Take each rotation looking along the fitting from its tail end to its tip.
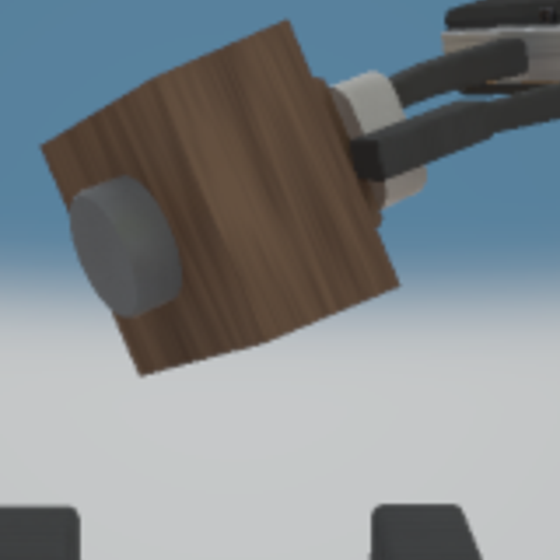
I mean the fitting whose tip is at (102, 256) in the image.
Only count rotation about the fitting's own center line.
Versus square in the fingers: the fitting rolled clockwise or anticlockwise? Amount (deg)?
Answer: clockwise, 17°
